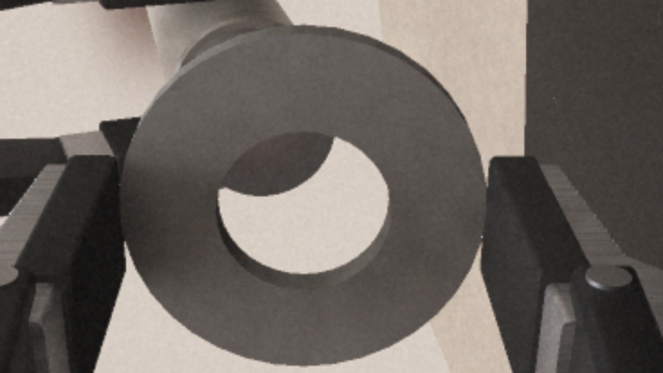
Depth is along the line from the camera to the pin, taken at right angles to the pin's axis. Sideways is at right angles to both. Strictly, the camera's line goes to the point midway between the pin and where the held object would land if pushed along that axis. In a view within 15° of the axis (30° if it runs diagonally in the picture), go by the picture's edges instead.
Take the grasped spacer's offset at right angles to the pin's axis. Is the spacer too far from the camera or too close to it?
Too far from the camera, by 3 mm.

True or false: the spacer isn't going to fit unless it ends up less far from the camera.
True

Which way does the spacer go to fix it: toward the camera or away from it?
Toward the camera, 3 mm.

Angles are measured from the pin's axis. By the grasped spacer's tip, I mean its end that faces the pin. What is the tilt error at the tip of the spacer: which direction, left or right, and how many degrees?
Right, 11°

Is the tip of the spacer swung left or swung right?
It's swung right.

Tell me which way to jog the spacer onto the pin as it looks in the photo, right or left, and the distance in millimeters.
Left, 1 millimeter

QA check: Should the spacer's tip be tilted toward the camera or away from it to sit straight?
The tip should be tilted 5° toward the camera.
